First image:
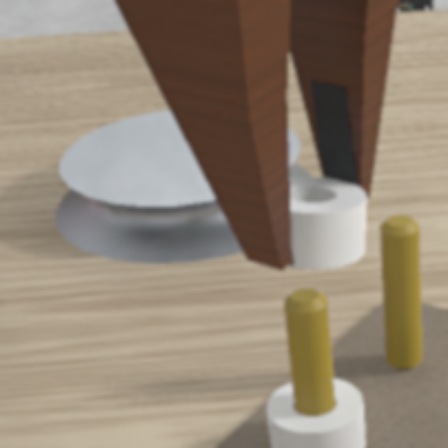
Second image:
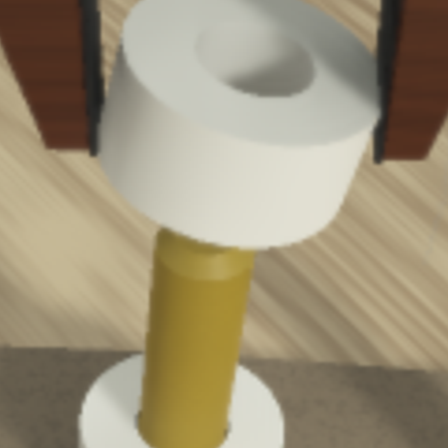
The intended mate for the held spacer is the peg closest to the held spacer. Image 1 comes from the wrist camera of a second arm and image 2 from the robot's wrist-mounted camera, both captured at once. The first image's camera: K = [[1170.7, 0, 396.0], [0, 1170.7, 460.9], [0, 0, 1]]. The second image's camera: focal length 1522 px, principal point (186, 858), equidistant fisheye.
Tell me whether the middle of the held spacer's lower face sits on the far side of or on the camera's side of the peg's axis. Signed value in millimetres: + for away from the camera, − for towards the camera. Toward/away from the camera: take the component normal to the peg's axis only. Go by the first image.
-1.4
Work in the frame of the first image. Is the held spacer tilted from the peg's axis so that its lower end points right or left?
Left
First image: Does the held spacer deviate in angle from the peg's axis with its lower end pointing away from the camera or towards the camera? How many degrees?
Towards, 6°
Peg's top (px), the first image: (304, 295)
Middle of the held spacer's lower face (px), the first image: (311, 250)
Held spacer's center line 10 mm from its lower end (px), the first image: (311, 205)
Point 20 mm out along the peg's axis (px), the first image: (297, 212)
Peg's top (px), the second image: (206, 233)
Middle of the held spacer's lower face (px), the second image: (220, 161)
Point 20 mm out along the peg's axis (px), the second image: (227, 72)
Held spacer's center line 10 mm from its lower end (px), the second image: (248, 79)
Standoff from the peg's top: 11.7 mm
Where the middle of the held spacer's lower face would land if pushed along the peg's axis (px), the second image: (209, 251)
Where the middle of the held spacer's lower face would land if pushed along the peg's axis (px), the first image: (315, 297)
